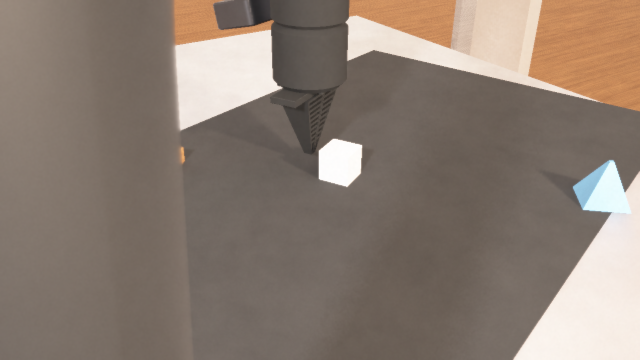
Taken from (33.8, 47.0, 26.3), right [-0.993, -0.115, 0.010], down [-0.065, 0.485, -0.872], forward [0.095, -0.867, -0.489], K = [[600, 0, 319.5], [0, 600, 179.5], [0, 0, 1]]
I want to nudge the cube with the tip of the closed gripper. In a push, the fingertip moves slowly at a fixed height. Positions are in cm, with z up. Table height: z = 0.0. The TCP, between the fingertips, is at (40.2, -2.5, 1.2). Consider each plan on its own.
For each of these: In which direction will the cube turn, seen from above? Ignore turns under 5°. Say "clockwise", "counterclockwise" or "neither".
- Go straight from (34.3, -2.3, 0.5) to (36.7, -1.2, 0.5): neither
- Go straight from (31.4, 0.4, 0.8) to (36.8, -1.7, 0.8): counterclockwise
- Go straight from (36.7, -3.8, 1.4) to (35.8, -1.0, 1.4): clockwise
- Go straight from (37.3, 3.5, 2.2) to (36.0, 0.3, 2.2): counterclockwise
